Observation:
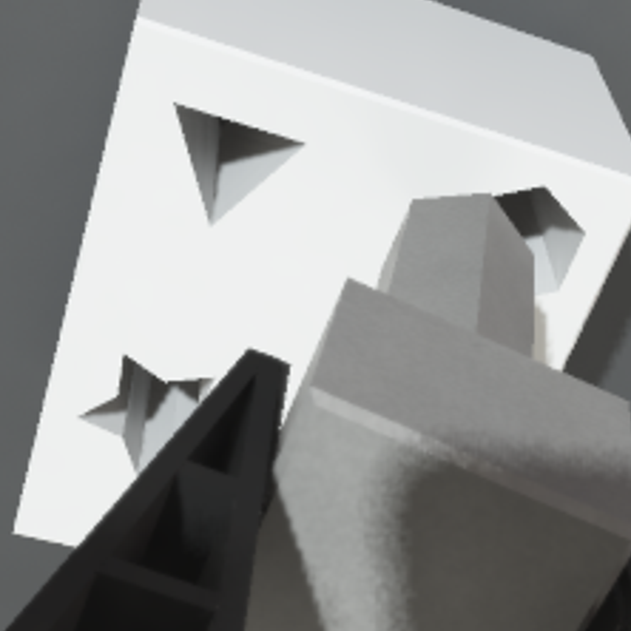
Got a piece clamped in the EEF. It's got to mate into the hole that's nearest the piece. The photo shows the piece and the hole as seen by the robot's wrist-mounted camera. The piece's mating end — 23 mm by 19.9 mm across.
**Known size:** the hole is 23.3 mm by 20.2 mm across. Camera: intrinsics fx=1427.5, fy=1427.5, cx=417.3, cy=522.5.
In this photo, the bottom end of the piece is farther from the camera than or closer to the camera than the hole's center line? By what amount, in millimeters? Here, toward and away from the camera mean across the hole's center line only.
14.5 mm closer
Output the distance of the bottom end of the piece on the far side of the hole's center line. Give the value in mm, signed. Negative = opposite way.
-14.5
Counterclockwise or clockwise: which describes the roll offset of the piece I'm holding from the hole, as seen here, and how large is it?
Clockwise, 3.9°.
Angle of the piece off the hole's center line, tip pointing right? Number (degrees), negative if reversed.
5.9
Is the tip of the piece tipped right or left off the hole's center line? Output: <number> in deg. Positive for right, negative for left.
5.9
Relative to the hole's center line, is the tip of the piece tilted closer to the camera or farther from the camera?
farther
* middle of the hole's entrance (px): (518, 246)
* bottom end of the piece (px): (457, 260)
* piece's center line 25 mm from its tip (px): (448, 321)
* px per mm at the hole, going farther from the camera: 5.3
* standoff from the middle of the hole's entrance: 27.2 mm
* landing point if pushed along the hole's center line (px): (442, 184)
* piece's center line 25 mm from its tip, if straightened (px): (474, 345)
